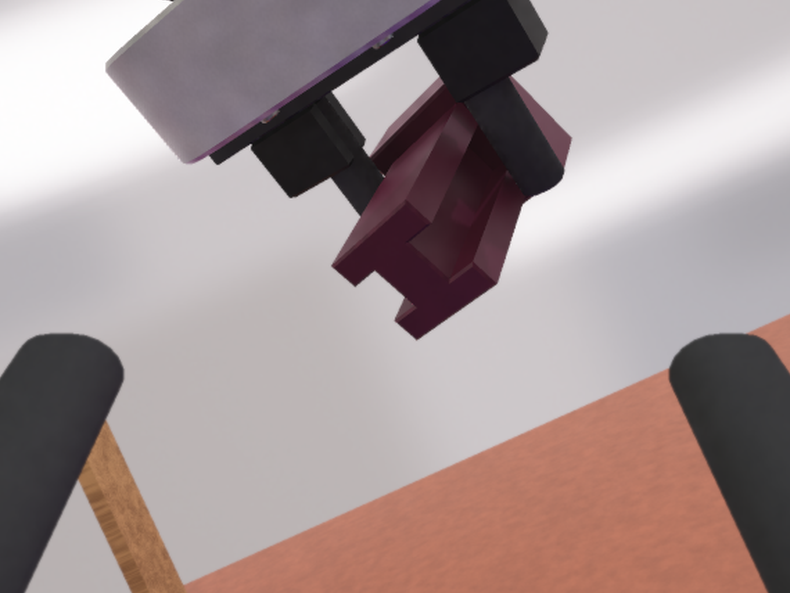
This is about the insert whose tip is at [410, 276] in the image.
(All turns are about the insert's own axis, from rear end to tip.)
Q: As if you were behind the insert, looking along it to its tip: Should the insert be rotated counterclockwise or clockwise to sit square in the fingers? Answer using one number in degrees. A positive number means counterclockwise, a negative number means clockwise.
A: 13

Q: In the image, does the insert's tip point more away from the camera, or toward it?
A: toward

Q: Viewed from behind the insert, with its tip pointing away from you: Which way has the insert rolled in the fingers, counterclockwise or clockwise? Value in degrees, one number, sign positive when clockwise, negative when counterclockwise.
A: 13
